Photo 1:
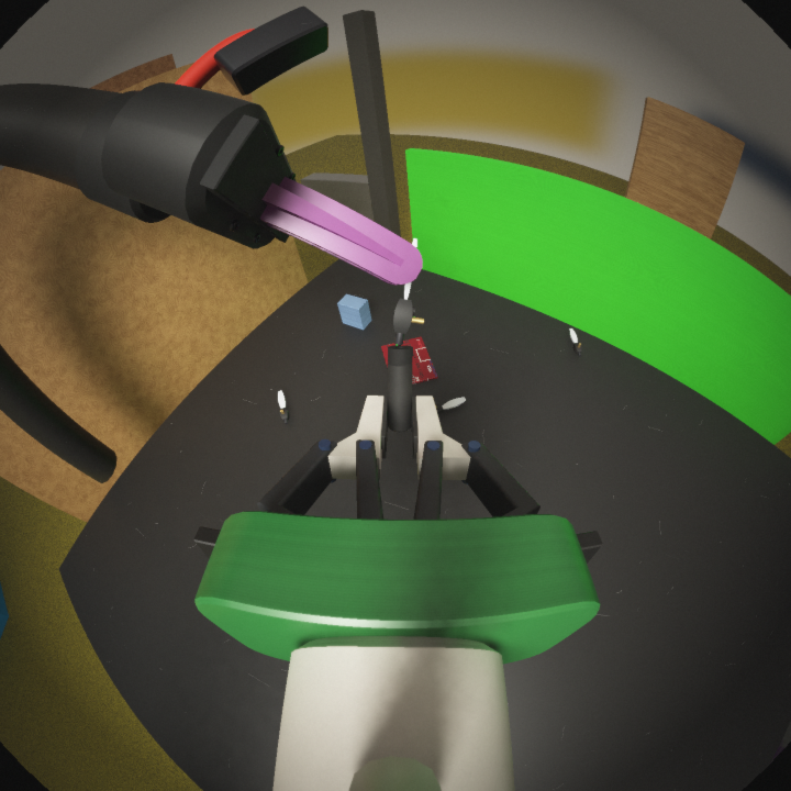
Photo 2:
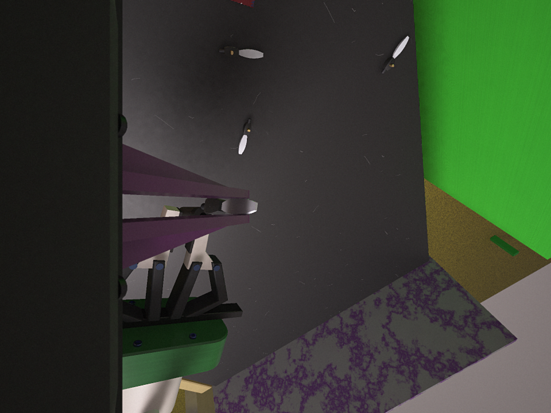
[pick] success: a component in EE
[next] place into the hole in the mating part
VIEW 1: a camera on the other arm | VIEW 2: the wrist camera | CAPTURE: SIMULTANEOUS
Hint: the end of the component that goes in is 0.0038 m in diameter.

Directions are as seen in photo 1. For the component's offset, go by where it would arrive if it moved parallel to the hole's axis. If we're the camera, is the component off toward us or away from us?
away from us

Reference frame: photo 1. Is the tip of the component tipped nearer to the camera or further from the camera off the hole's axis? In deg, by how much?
1° nearer

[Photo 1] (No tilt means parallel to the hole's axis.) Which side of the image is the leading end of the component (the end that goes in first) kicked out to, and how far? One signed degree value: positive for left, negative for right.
9°

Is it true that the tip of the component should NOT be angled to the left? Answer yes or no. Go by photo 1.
yes
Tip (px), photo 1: (398,344)
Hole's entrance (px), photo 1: (400,347)
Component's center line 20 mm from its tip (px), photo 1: (405,300)
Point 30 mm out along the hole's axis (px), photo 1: (400,277)
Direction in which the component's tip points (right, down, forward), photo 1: [-0.15, 0.94, 0.29]
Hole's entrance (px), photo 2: (203,215)
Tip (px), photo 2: (203,206)
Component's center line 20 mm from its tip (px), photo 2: (222,206)
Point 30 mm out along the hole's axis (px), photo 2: (225,217)
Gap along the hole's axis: 0.4 mm
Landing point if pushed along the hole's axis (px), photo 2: (203,206)
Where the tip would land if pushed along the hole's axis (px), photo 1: (398,345)

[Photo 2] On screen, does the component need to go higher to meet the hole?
No

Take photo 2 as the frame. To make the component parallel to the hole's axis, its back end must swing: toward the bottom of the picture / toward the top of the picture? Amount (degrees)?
0°
